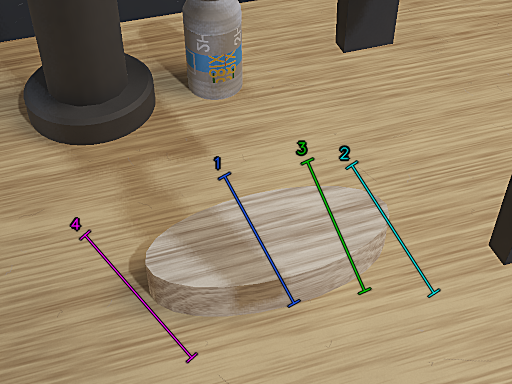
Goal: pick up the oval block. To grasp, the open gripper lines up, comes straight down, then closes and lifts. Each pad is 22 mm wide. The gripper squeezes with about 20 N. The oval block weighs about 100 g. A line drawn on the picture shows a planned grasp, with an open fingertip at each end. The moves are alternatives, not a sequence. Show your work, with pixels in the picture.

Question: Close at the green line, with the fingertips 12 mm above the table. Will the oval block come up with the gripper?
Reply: Open fingertips: (307, 161) and (364, 291)
Way in: clear.
The fingers overlap it by 13 mm from their tips.
Width at the pads: 57 mm
Once gripped, the pads press on it about 15° from head-on.
Weight: about 100 g
Center of mass: (270, 248), 41 mm horizontally from the middle of where it's gripped
The pads can hold that.
Answer: Yes

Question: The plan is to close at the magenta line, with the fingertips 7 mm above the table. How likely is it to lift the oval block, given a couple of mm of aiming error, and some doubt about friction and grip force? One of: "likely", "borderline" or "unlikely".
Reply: Open fingertips: (85, 235) and (191, 357)
Way in: clear.
The fingers overlap it by 18 mm from their tips.
They only catch its edge, so the first finger pushes it aside.
Answer: unlikely

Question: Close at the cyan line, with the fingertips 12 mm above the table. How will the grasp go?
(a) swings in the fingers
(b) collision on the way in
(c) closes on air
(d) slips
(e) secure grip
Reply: Open fingertips: (351, 165) and (433, 293)
Way in: clear.
The fingers overlap it by 12 mm from their tips.
They meet a corner or a slope.
That's too steep for friction to hold.
Answer: d
